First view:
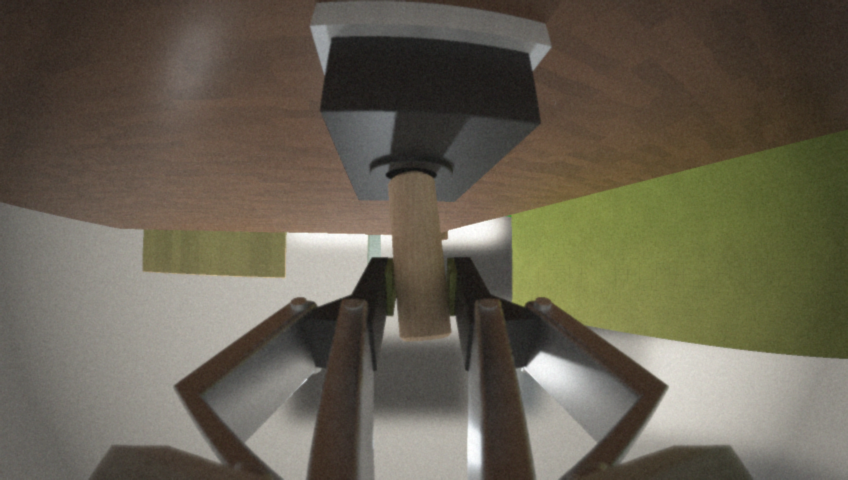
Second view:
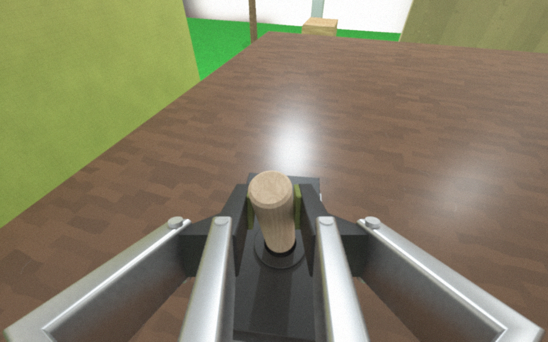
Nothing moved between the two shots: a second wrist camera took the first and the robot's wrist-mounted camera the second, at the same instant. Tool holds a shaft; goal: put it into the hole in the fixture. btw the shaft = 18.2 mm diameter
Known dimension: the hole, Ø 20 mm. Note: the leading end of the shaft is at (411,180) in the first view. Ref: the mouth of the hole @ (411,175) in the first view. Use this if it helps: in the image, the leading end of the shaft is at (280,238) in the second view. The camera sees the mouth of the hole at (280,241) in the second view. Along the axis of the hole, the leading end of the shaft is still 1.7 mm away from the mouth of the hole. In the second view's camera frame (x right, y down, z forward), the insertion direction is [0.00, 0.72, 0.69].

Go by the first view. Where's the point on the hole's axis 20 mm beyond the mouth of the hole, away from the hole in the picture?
(410,226)
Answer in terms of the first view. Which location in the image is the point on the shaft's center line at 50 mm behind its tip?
(423,311)
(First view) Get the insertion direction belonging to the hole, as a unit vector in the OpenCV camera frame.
[0.00, -1.00, 0.08]
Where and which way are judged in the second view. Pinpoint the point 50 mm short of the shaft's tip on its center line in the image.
(272,198)
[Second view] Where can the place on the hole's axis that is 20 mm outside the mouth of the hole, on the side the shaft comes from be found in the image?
(280,223)
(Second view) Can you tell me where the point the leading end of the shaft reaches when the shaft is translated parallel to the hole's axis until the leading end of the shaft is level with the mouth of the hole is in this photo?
(280,239)
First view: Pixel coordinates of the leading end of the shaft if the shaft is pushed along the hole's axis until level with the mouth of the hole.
(411,176)
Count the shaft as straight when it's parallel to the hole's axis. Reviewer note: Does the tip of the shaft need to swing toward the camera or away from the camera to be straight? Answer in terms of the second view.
The tip needs to swing 10.7° toward the camera.
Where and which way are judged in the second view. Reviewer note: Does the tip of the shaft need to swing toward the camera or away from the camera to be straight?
The tip needs to swing 10.7° toward the camera.
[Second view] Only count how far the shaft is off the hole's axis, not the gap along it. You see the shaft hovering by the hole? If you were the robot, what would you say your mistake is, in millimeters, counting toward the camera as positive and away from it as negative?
-1.6 mm
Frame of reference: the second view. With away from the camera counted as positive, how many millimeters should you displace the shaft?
-1.6 mm
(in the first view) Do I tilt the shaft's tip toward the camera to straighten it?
Yes.
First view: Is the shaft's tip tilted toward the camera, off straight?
No.
